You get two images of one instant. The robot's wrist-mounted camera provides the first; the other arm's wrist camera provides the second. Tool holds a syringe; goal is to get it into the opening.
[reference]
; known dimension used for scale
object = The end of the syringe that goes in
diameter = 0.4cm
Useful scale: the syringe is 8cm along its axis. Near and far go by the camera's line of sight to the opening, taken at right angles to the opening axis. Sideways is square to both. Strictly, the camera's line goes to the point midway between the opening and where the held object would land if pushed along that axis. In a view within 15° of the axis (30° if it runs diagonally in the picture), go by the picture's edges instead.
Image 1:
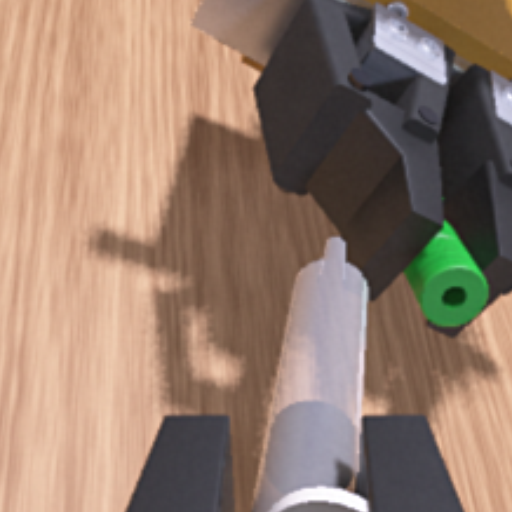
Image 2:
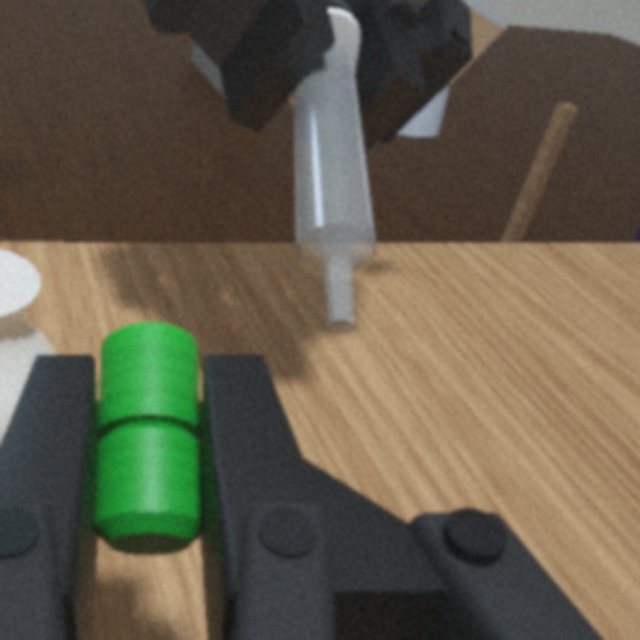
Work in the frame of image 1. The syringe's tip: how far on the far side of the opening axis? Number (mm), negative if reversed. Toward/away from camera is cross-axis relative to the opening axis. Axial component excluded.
-19.6
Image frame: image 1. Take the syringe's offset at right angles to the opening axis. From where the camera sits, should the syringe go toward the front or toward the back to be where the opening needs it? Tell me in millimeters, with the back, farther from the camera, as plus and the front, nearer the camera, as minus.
+19.6 mm
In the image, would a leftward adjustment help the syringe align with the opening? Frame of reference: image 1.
No
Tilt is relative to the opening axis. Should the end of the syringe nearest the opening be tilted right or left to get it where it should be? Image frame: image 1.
left
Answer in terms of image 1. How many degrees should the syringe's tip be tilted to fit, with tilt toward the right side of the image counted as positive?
-12°
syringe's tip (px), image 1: (335, 245)
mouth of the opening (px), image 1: (454, 297)
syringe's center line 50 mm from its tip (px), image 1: (309, 463)
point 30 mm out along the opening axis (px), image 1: (509, 395)
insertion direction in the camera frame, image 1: [-0.10, -0.49, 0.87]
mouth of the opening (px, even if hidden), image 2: (149, 345)
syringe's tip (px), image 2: (341, 327)
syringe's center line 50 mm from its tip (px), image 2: (325, 108)
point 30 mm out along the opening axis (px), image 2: (149, 167)
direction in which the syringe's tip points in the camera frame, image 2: [-0.13, 0.69, -0.71]
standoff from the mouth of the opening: 2.5 mm
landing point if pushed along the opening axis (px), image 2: (344, 345)
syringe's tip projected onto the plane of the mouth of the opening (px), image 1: (333, 239)
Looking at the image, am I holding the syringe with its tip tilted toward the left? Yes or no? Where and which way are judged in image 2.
Yes
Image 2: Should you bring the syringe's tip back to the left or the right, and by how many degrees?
The right, 6°
